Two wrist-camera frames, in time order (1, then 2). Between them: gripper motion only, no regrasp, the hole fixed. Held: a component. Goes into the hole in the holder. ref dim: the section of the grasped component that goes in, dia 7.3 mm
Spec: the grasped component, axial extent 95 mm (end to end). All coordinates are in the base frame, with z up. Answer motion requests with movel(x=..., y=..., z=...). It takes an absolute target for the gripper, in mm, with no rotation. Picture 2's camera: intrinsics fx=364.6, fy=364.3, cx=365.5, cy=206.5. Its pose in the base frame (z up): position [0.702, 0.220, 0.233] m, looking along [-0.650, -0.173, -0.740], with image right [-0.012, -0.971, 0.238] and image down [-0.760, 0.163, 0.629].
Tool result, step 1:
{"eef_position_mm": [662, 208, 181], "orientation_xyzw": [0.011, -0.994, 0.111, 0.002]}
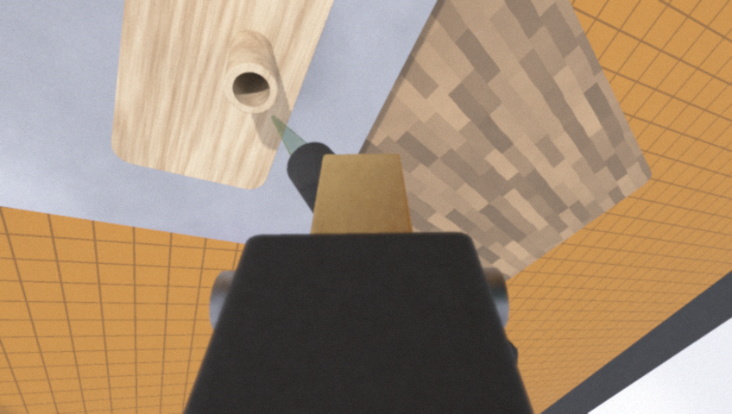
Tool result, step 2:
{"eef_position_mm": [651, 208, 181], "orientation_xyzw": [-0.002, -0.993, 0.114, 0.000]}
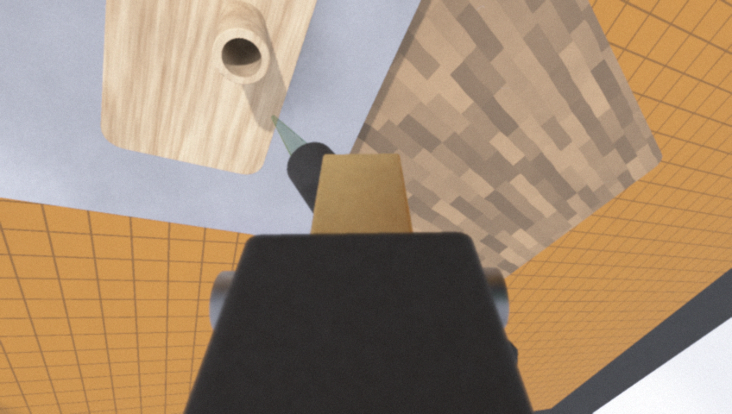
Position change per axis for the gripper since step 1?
[-11, 0, 0]
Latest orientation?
[-0.002, -0.993, 0.114, 0.000]
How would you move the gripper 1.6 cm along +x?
movel(x=667, y=208, z=181)
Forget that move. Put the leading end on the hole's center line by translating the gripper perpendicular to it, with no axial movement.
movel(x=668, y=214, z=181)
